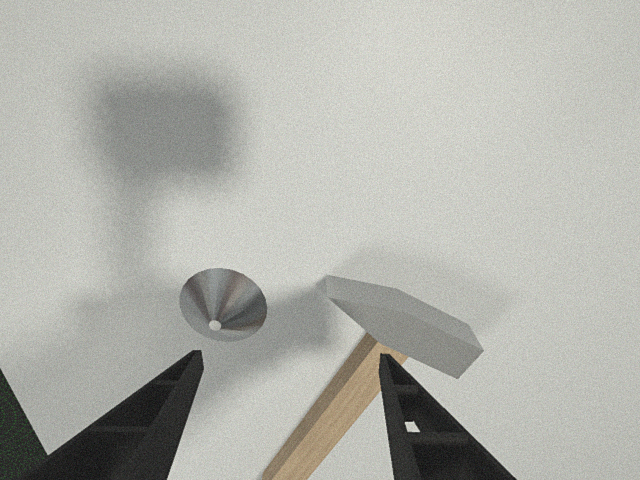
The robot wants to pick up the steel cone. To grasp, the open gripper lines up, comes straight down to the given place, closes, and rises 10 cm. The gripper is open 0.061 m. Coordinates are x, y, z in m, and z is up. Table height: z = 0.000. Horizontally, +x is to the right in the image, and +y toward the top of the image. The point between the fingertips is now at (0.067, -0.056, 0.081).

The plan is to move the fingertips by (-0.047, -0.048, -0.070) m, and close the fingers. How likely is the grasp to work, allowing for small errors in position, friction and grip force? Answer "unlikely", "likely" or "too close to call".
unlikely

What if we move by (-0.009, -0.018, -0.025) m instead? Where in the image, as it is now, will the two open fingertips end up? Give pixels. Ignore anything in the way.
(206, 352) and (348, 354)

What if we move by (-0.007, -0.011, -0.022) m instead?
(205, 343) and (353, 345)

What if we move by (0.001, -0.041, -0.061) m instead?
(249, 340) and (361, 342)
